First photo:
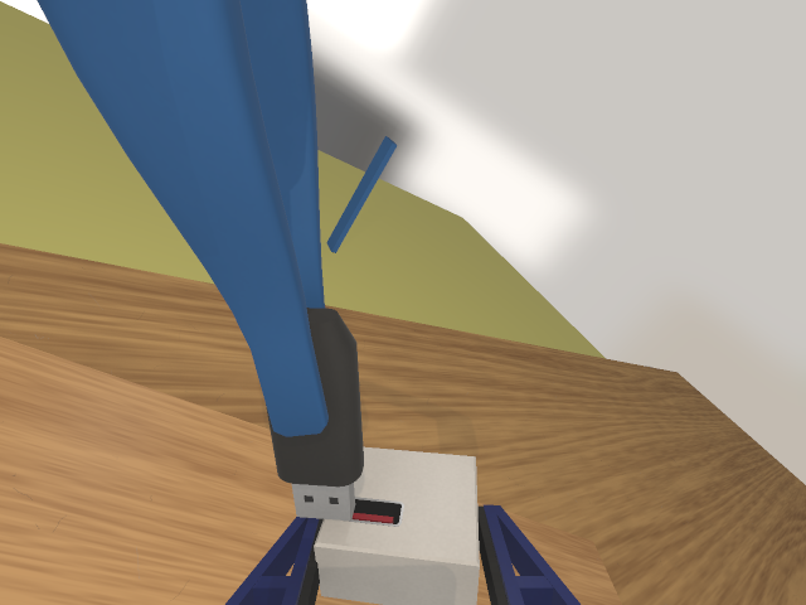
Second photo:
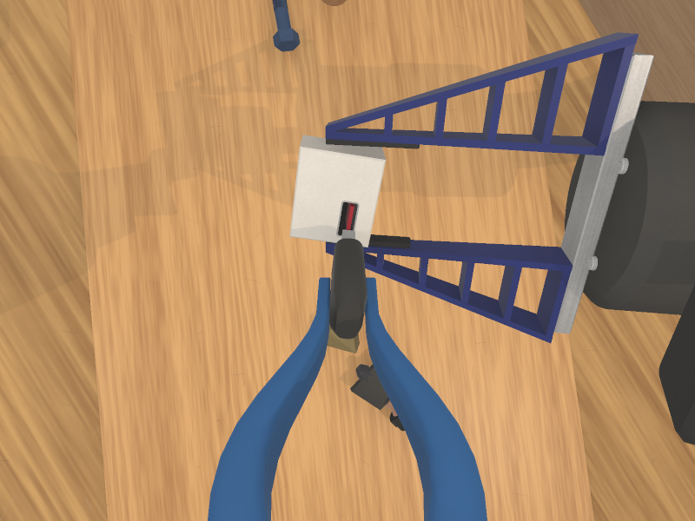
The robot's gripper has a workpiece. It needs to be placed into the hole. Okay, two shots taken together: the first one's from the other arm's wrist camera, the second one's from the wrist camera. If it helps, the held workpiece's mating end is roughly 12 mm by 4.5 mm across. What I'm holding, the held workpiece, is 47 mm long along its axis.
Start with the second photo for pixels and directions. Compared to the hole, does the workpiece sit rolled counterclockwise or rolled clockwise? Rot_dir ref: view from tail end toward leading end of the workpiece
Counterclockwise
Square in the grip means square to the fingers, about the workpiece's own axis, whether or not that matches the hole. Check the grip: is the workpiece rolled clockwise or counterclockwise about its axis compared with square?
Clockwise
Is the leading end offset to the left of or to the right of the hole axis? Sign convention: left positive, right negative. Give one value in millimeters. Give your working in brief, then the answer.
Leading end at (346, 244), hole at (347, 219)
Gap along the axis ≈ 0.2 mm
Pushed straight in, it lands at (346, 244)
Its miss has a component of 1.5 px left
Scale that way ≈ 2.82 px/mm
Offset = 1.5 / 2.82 = 0.5 mm
Answer: 0.5
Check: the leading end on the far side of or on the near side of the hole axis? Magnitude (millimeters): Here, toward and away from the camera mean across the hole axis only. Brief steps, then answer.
The second photo: leading end at (346, 244), hole at (347, 219)
The first photo: leading end at (326, 510), hole at (371, 511)
Let g be the gap along the axis, d the offset away from the second photo's camera, and s the offset to the right in the second photo
s ≈ -0.5 mm
In the second photo it looks 9.0 mm out along the axis: 0.4 g + 0.92 d = 9.0
In the first photo it looks 1.1 mm out along the axis: 0.65 g + 0.06 d - 0.76 s = 1.1
Solving: g = 0.2 mm, d = 9.7 mm
Answer: Far side, 9.7 mm
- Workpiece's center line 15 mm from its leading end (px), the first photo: (320, 456)
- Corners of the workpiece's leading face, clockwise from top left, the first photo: (303, 500), (355, 504), (351, 521), (296, 517)
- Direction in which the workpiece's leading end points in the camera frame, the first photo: [0.01, 0.92, 0.38]
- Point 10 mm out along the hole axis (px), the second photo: (348, 231)
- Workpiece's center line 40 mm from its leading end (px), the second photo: (347, 308)
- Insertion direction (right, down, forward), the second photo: [-0.01, -0.48, 0.88]
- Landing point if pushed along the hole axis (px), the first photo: (326, 511)
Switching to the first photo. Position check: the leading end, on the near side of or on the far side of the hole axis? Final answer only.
Far side
